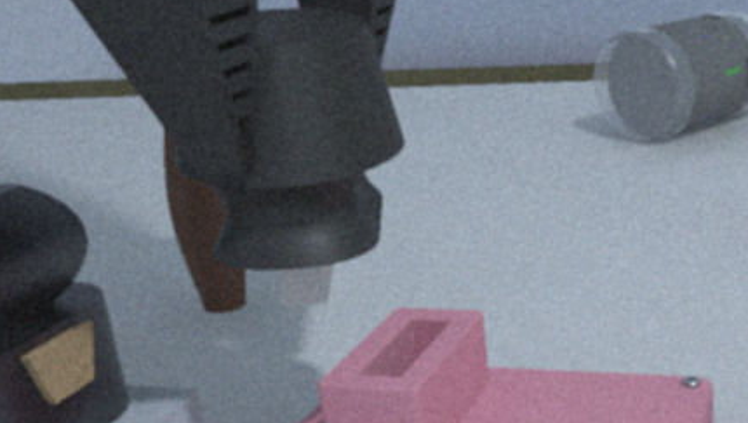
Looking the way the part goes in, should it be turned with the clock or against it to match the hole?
With it

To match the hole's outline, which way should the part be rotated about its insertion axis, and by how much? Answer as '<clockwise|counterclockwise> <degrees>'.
clockwise 21

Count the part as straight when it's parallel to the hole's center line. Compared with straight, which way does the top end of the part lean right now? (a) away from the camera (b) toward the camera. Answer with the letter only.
b

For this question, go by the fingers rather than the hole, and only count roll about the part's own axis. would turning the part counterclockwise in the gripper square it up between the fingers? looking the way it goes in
no

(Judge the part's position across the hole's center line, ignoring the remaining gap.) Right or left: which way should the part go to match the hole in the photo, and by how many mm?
Right, 18 mm

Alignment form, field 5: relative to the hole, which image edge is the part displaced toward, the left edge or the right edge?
Left edge

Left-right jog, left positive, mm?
-18 mm
